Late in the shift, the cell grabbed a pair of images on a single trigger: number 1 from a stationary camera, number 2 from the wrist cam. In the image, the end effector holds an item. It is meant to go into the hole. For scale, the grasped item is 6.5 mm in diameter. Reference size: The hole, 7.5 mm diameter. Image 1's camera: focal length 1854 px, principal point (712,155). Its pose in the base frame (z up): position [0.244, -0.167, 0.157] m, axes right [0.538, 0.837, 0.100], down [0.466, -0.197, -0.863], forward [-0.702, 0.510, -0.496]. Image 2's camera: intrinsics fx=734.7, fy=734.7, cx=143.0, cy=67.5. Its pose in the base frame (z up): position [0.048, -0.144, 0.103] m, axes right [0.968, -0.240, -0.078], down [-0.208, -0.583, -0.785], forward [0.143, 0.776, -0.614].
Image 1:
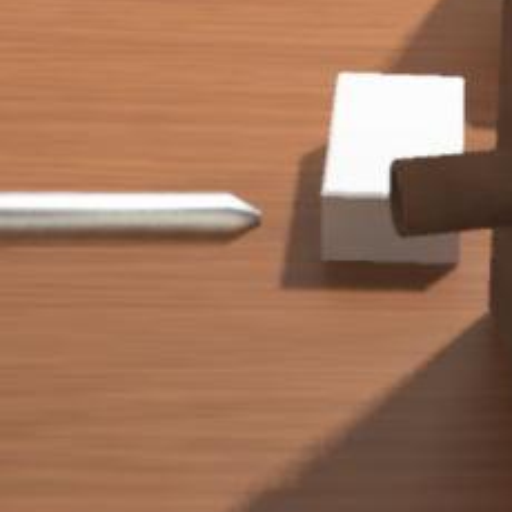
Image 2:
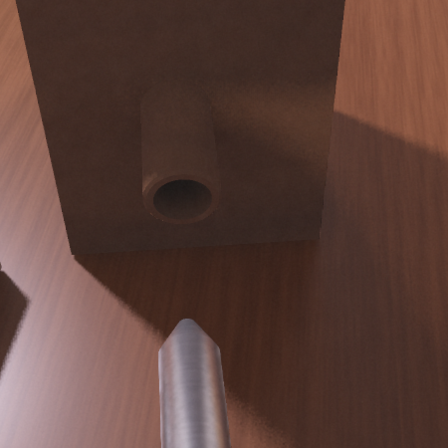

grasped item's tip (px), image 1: (259,218)
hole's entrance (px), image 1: (395,198)
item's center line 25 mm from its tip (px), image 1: (43,219)
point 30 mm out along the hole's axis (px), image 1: (146,222)
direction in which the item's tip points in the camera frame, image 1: [0.92, 0.01, 0.40]
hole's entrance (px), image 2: (182,200)
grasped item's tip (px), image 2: (187,324)
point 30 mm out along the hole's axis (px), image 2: (201,442)
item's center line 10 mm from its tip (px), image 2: (193,408)
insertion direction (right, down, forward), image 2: [-0.02, -0.61, 0.79]
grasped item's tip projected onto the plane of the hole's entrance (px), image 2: (178,208)
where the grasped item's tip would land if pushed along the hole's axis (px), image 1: (394,205)
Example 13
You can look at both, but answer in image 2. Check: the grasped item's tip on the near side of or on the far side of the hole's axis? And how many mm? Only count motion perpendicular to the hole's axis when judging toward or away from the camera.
far side, 1.5 mm
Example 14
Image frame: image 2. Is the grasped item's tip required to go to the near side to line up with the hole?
yes
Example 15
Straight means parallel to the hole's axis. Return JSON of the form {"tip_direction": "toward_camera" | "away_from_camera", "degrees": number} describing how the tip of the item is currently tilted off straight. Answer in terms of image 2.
{"tip_direction": "away_from_camera", "degrees": 7}
